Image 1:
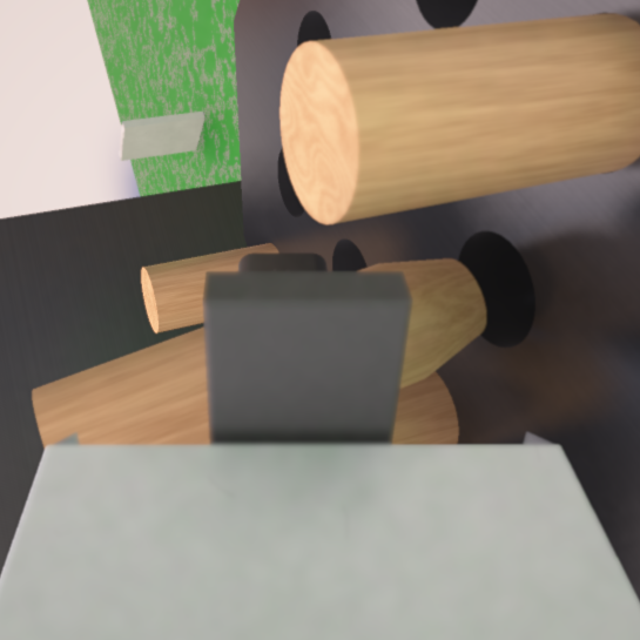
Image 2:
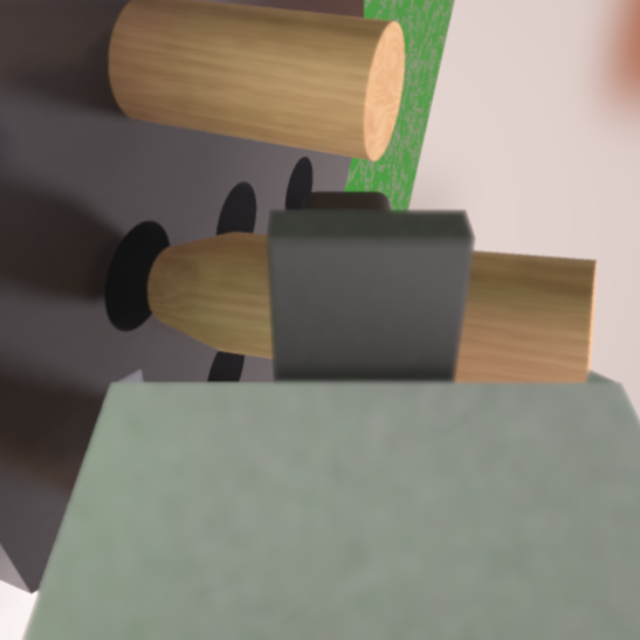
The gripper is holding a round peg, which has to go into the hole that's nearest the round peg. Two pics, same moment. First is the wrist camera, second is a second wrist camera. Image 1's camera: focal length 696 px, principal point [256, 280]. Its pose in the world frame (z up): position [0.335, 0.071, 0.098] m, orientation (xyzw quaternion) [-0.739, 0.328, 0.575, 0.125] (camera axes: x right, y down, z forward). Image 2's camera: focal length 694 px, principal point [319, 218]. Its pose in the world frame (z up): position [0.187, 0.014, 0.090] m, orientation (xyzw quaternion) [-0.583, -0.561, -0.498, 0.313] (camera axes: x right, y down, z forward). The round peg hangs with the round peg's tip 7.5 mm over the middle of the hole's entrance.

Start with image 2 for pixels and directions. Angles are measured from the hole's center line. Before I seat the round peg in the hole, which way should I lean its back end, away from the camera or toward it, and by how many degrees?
Away from the camera, by 6 degrees.

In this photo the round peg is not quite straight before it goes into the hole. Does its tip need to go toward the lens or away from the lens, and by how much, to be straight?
Toward the lens, 6°

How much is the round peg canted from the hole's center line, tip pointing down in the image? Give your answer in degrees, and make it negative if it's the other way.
6
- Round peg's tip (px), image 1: [460, 297]
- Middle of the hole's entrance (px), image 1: [493, 289]
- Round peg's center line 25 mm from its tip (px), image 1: [344, 342]
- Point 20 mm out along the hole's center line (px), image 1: [403, 310]
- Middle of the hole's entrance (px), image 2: [140, 276]
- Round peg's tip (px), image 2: [171, 284]
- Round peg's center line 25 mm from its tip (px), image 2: [283, 297]
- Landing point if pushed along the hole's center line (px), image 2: [139, 276]
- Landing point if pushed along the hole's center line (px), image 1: [493, 289]
